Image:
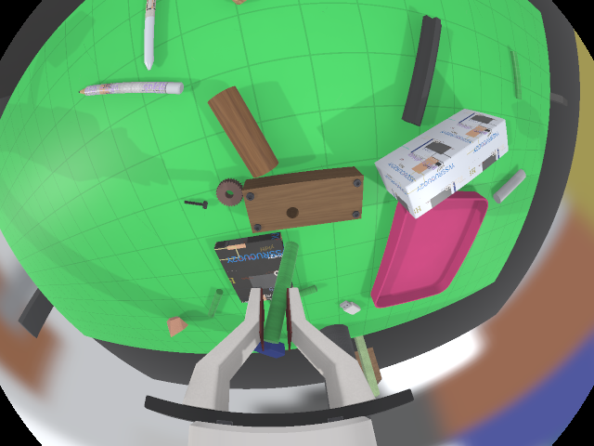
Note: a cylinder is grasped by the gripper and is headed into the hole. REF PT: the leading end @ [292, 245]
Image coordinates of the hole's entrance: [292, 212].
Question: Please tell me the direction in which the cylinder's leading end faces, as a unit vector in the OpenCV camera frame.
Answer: [0.17, -0.74, 0.66]
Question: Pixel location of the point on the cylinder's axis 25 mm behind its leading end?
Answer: [284, 279]
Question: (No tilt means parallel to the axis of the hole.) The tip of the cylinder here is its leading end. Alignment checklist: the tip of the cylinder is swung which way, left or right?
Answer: right
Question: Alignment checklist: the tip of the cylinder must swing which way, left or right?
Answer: left
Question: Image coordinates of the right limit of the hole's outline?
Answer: [298, 212]
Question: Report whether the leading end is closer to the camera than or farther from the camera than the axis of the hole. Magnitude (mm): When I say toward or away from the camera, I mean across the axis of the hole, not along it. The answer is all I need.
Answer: 2 mm farther
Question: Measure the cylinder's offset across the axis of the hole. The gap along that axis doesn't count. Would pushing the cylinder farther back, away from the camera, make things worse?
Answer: Yes
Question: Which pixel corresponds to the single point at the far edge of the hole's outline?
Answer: [293, 218]
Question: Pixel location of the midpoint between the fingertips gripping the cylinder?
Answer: [274, 300]
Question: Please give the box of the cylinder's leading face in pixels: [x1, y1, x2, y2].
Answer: [285, 241, 298, 249]
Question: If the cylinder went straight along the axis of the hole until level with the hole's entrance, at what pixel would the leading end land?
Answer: [288, 215]
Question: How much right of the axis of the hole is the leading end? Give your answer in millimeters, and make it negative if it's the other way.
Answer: -3
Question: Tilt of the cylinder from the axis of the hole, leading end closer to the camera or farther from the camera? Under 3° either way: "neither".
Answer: closer
